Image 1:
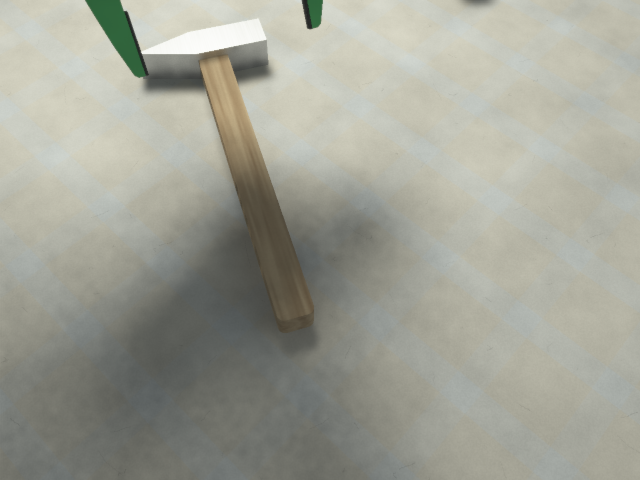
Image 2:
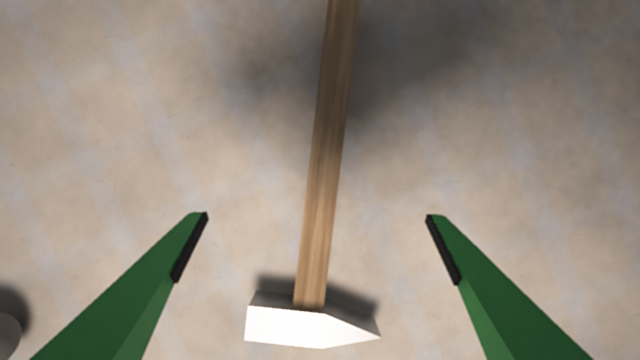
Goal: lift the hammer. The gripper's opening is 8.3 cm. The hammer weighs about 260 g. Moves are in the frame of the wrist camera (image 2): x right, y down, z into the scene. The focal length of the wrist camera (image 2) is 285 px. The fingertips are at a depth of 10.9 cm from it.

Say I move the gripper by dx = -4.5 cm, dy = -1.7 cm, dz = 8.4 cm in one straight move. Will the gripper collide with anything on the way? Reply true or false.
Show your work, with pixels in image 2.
Path of the gripper's tip: (317, 216) to (251, 174)
Height above the table: 7.9 cm to -0.6 cm
After 7.2 cm, a finger hits the hammer at (333, 185).
Answer: true
